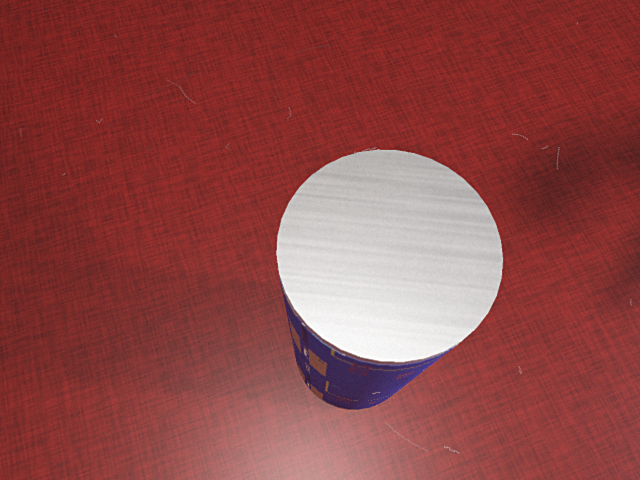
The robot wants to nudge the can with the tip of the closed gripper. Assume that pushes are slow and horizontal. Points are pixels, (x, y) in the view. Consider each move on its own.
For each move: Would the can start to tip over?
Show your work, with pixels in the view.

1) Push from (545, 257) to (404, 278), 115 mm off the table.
Center of mass: (365, 315)
The push is 115 mm up, and the edge of the base is 26 mm past the center of mass.
Tipping takes table friction over about 0.2, and most tables have more.
Answer: Yes.

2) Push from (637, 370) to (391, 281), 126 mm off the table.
Center of mass: (365, 315)
The push is 126 mm up, and the edge of the base is 26 mm past the center of mass.
Tipping takes table friction over about 0.2, and most tables have more.
Answer: Yes.
